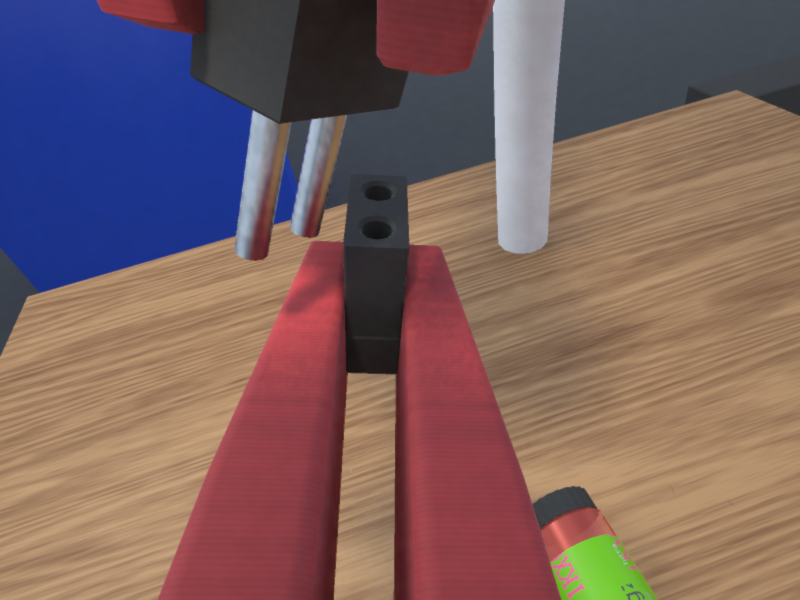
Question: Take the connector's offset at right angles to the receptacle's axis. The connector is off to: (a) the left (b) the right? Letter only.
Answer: a

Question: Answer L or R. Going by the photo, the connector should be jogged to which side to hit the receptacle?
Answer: R

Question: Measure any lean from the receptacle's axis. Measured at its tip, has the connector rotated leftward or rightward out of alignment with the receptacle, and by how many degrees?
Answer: Leftward, 15°

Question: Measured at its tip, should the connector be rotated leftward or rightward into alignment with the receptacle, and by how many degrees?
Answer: Rightward, 15°

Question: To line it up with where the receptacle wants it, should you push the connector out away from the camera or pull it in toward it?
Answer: Push out

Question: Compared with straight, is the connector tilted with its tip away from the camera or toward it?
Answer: It's tilted with its tip toward the camera.

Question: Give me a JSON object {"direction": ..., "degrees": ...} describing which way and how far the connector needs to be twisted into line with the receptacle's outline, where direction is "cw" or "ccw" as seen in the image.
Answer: {"direction": "ccw", "degrees": 33}
